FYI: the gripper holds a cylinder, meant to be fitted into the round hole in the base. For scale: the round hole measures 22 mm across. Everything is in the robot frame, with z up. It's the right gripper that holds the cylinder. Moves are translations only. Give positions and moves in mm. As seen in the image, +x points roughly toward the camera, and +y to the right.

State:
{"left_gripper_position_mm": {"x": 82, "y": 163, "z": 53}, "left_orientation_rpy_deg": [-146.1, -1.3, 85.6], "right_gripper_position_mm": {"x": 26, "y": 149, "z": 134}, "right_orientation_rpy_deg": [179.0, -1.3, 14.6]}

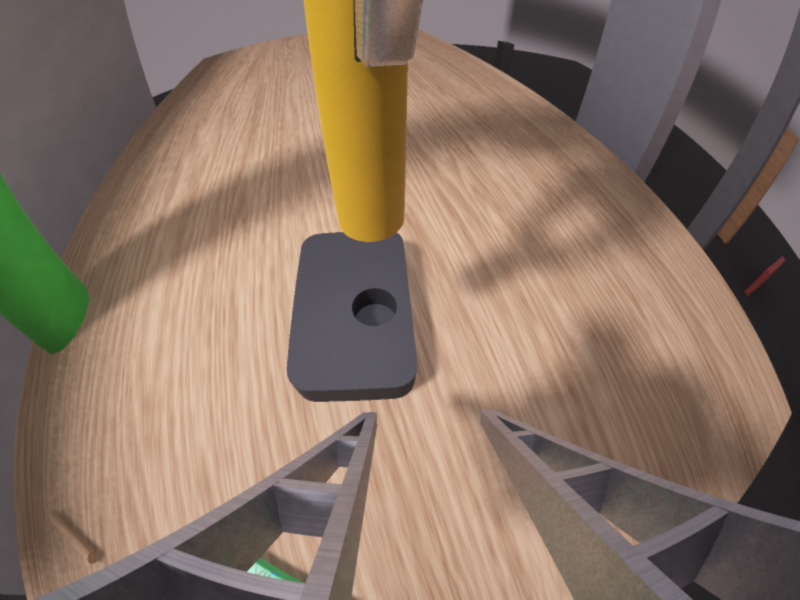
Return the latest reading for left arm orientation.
[-146.1, -1.3, 85.6]

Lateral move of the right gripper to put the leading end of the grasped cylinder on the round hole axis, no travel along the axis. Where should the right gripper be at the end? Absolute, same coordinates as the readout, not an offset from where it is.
{"x": 20, "y": 148, "z": 134}
